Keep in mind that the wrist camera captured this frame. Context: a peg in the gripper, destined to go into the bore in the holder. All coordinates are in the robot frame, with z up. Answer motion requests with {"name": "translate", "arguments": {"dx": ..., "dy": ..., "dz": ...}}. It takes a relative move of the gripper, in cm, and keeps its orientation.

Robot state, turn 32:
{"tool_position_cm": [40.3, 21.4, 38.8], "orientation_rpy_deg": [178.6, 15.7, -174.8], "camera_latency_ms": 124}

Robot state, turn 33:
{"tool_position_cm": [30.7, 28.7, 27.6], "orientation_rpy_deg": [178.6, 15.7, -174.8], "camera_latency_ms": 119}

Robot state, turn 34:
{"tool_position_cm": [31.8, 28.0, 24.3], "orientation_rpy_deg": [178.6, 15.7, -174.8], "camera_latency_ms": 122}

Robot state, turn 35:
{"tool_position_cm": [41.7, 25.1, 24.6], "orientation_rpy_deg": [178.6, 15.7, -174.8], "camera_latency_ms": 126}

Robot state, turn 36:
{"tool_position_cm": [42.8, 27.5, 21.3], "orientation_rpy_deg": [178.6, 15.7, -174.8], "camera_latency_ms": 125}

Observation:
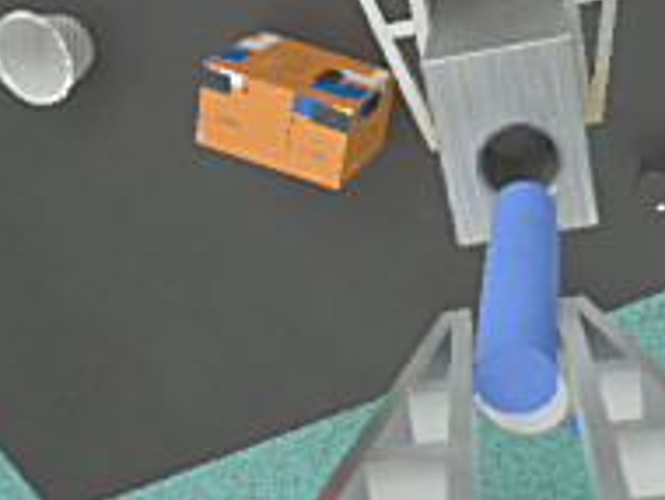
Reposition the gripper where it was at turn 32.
{"name": "translate", "arguments": {"dx": -2.5, "dy": -6.1, "dz": 17.5}}

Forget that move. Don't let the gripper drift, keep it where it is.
{"name": "translate", "arguments": {"dx": 0.0, "dy": 0.0, "dz": 0.0}}
